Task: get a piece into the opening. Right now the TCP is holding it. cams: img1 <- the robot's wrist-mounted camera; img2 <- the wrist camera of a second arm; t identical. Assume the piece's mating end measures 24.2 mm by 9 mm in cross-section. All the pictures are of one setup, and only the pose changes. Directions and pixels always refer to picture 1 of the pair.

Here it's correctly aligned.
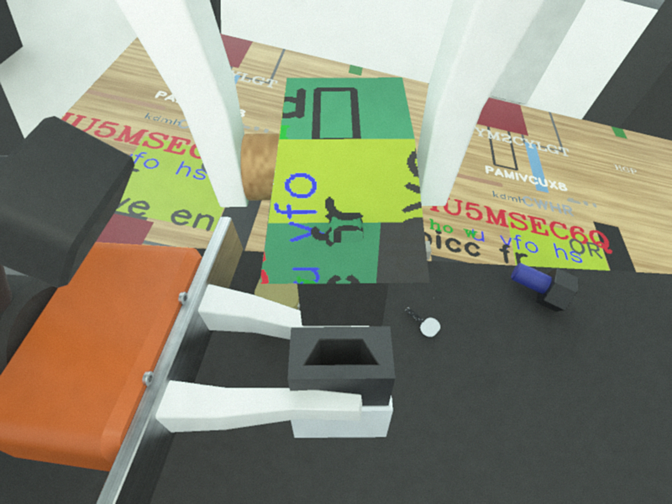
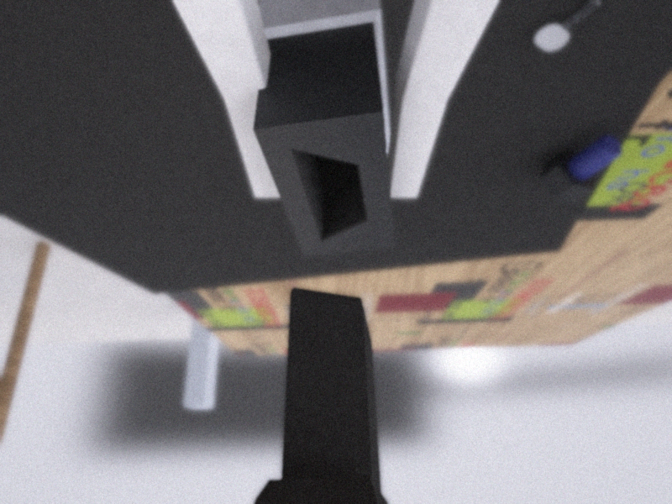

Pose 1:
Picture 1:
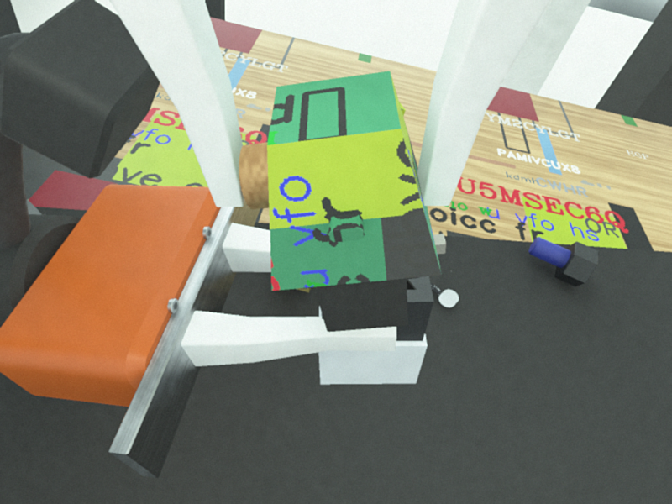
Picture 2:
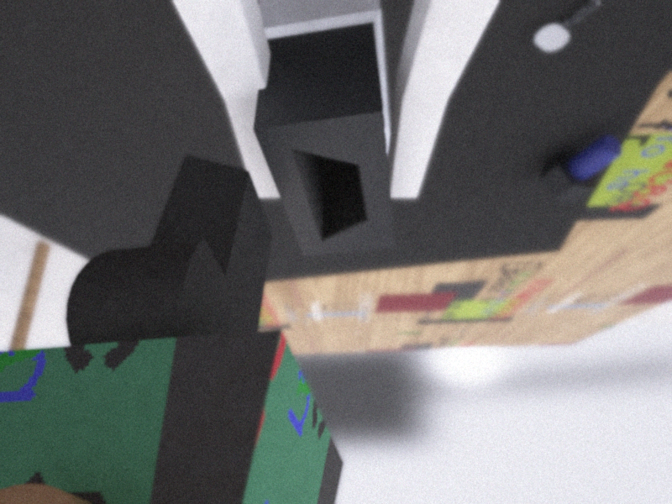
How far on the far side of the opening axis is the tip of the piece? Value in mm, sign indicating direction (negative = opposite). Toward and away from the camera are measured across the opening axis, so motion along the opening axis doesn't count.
-17.5
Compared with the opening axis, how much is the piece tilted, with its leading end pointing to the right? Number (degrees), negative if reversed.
8
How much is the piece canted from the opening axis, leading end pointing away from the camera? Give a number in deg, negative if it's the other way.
1
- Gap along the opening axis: 2.3 mm
